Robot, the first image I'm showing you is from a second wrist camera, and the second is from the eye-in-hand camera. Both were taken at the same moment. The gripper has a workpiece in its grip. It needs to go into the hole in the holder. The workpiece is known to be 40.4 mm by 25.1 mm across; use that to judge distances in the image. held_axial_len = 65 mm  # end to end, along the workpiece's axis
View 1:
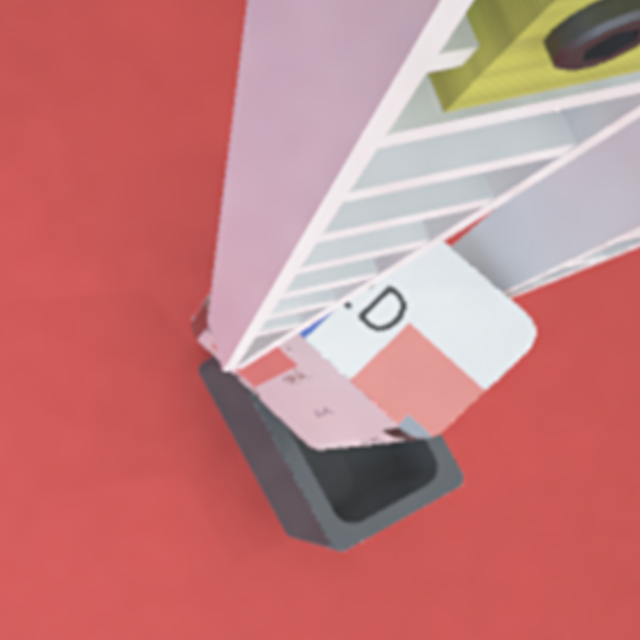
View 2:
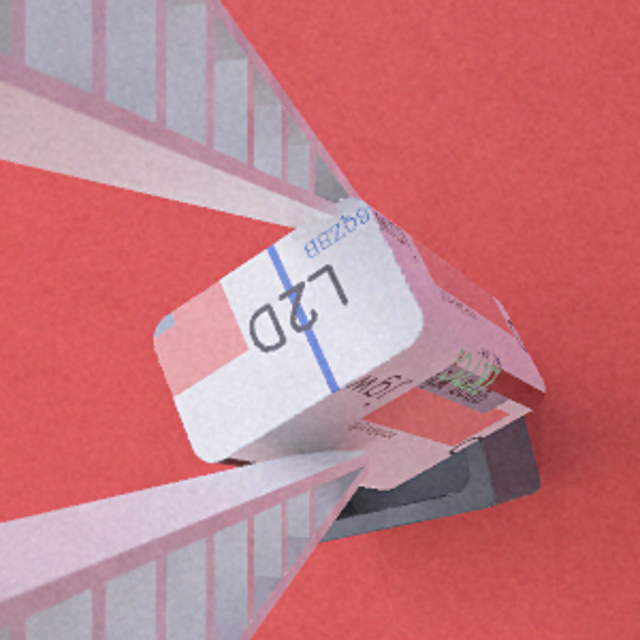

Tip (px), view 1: (291, 349)
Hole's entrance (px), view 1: (349, 420)
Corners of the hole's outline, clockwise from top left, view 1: (254, 366), (355, 311), (445, 475), (344, 531)
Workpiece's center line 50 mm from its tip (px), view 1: (354, 312)
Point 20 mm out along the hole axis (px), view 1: (395, 420)
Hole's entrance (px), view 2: (373, 448)
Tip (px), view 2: (435, 393)
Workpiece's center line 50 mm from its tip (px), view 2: (324, 348)
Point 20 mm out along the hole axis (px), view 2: (323, 455)
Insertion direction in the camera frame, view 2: [0.52, 0.01, 0.86]
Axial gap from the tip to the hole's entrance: 7.8 mm
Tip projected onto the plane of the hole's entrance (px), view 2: (452, 392)
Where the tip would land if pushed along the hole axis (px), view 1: (277, 352)
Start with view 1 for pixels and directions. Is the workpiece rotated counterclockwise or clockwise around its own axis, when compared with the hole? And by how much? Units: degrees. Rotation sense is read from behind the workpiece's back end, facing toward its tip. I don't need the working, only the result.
Counterclockwise, 16.0°
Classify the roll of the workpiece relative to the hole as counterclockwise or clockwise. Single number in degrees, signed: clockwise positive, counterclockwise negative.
-16.0
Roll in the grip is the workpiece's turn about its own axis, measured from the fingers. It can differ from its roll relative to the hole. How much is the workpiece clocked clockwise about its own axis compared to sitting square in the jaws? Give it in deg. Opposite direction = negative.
-30.9
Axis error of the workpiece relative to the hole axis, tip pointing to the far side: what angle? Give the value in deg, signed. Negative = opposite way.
10.8
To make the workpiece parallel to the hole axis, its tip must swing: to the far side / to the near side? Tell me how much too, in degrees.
Near side, 10.8°
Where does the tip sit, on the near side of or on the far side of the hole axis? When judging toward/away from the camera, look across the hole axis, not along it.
Near side
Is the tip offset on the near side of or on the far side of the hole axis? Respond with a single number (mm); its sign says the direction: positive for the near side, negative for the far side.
14.6
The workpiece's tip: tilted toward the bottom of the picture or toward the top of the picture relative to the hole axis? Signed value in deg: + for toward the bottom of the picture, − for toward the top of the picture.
3.8
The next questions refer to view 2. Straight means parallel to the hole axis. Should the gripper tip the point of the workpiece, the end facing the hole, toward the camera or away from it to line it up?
Toward the camera
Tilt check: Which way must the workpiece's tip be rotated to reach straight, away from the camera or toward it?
The tip must be rotated 6.6° toward the camera.
